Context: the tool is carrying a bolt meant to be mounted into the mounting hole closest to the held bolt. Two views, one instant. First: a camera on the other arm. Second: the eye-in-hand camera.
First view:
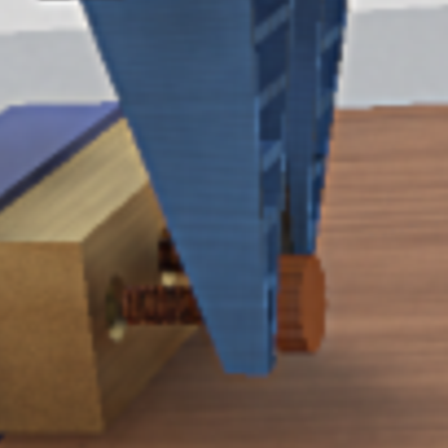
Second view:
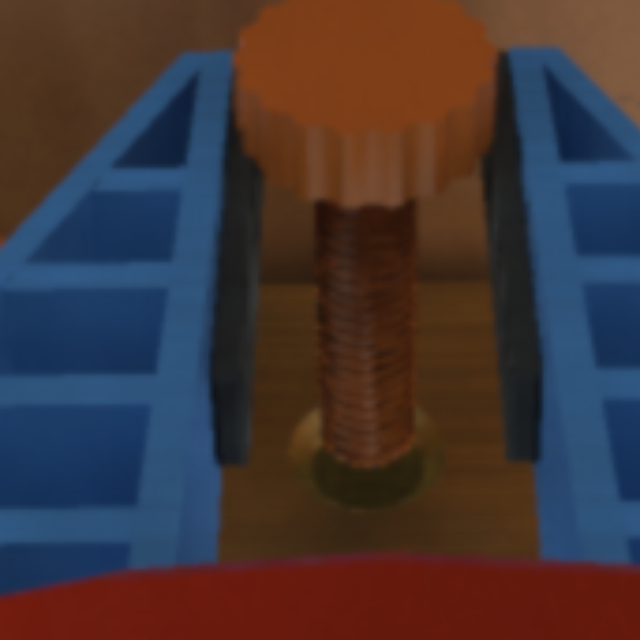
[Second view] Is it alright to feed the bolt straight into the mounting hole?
Yes. It's lined up and straight, so guide it straight in.
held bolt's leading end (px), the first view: (128, 304)
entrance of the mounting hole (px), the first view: (116, 307)
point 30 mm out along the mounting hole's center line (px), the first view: (312, 306)
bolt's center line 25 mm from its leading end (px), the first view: (290, 304)
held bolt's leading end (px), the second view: (367, 433)
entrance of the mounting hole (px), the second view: (367, 451)
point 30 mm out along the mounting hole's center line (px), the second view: (360, 53)
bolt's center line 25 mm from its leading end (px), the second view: (365, 105)
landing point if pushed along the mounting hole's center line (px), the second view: (367, 455)
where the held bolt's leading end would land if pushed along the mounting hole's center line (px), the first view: (116, 304)
